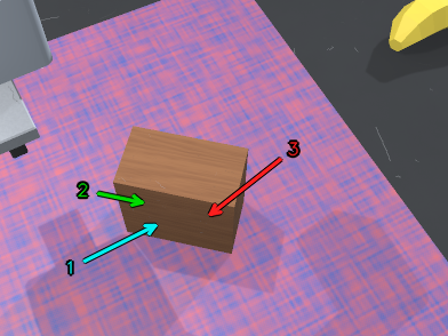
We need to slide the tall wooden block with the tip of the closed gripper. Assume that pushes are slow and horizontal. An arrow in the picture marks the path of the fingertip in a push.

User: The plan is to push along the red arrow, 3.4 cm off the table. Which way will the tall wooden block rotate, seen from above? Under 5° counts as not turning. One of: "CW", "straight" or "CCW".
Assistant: CW
